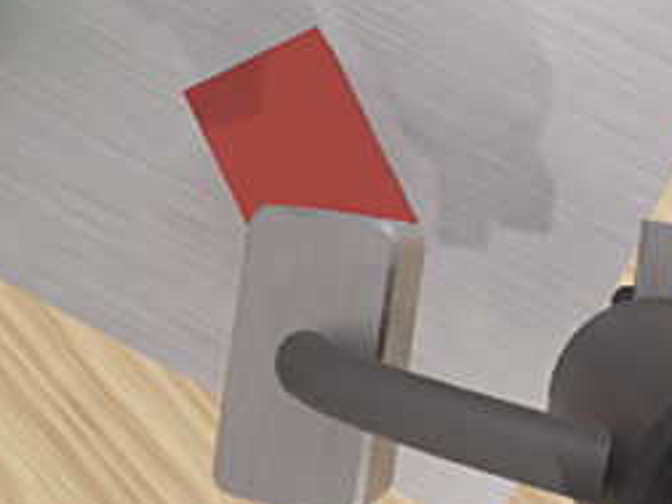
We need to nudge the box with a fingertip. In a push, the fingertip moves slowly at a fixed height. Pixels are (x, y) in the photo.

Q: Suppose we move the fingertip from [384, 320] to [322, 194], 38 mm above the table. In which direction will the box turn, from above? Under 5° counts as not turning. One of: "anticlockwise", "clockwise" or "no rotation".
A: no rotation
